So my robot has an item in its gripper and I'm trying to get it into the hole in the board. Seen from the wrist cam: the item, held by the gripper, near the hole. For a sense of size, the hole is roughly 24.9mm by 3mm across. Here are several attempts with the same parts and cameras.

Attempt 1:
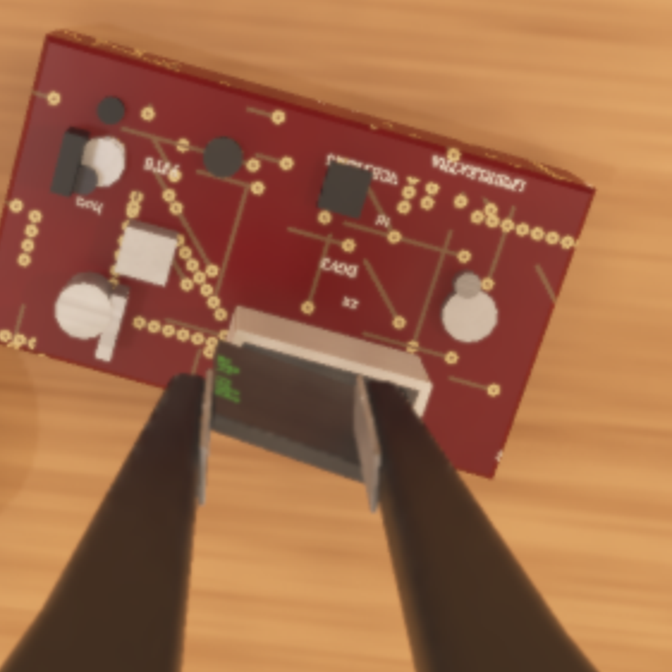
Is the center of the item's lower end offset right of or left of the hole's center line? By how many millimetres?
left, 4 mm

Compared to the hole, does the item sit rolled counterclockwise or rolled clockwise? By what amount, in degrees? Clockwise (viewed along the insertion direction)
clockwise, 4°

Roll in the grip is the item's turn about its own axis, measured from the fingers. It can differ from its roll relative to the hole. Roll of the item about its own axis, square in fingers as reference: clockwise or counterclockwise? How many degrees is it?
clockwise, 18°
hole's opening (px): (328, 376)
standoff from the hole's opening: 4 mm

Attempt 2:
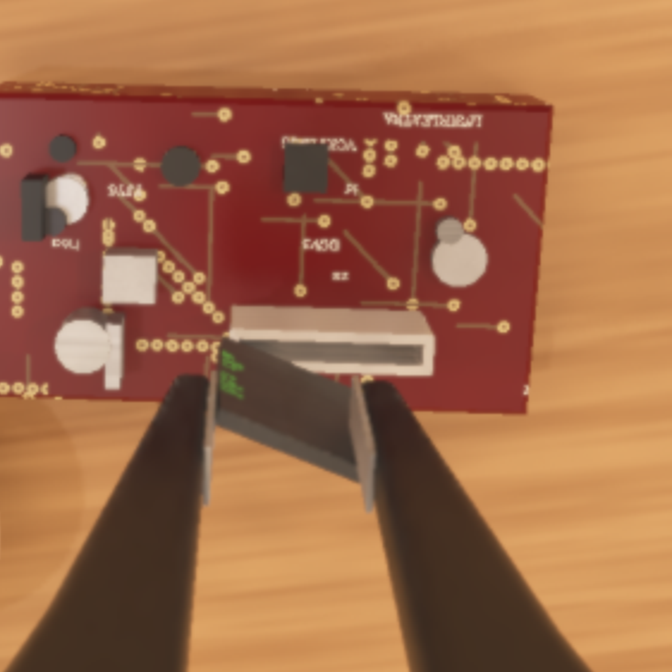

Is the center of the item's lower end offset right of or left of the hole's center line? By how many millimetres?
left, 4 mm

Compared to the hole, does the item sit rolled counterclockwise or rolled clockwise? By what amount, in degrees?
clockwise, 21°

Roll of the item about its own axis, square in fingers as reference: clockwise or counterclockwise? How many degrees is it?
clockwise, 21°
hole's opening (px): (331, 352)
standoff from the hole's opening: 5 mm

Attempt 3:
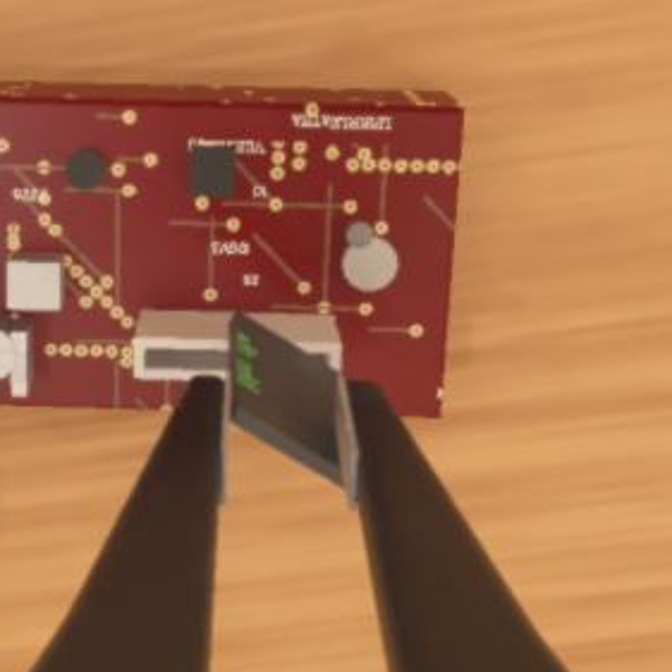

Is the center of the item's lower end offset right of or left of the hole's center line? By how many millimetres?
right, 9 mm

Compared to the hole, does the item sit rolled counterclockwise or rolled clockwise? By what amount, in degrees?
clockwise, 31°

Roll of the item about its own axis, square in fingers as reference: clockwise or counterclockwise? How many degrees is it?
clockwise, 31°
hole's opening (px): (237, 360)
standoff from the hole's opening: 1 mm

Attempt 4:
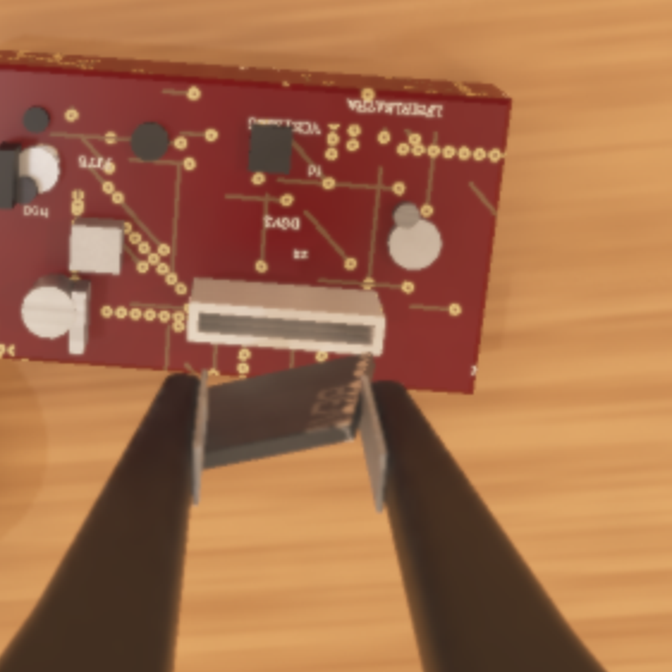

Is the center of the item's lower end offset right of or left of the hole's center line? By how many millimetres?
left, 1 mm

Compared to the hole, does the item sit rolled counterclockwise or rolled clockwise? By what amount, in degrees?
counterclockwise, 20°

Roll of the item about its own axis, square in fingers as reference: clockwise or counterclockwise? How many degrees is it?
counterclockwise, 17°
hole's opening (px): (285, 329)
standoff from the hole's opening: 14 mm

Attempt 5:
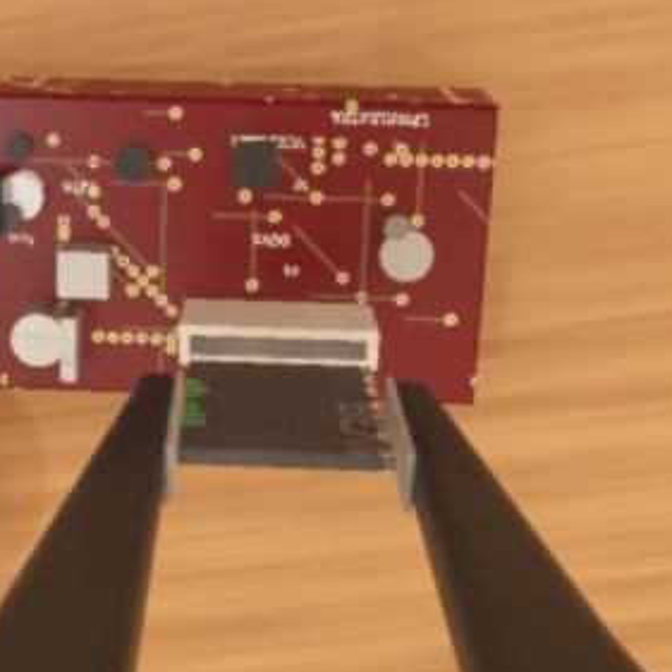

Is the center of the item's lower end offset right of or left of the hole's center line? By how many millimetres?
0 mm

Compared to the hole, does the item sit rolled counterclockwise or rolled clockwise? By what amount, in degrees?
0°

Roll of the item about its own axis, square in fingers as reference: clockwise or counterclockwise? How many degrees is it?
0°
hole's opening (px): (278, 348)
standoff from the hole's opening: 10 mm
